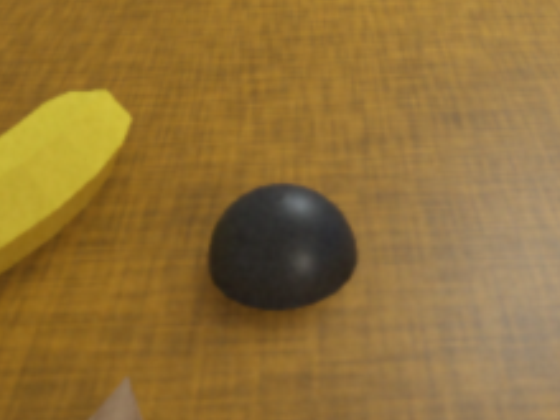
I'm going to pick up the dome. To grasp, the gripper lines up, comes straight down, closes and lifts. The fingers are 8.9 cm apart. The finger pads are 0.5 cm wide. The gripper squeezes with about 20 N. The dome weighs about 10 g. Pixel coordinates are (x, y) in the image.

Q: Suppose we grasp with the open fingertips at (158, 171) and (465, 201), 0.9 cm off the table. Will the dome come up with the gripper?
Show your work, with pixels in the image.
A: Way in: clear.
Between the pads: nothing. They close 0.1 cm to the side of it.
Answer: No
